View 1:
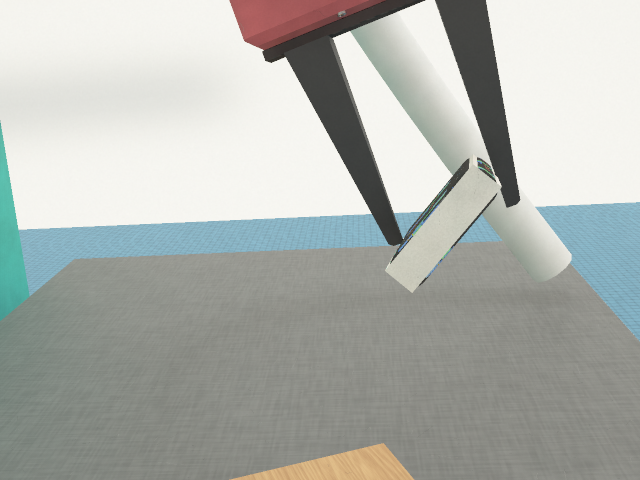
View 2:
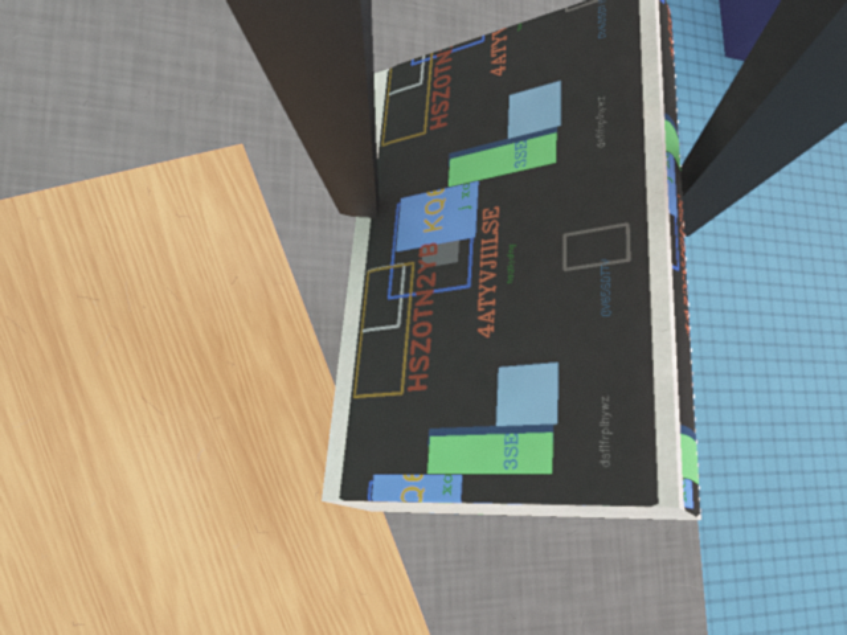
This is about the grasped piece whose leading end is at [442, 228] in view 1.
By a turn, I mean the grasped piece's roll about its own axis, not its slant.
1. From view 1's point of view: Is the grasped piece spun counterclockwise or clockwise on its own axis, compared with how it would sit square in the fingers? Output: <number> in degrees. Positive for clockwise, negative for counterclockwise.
-31.8
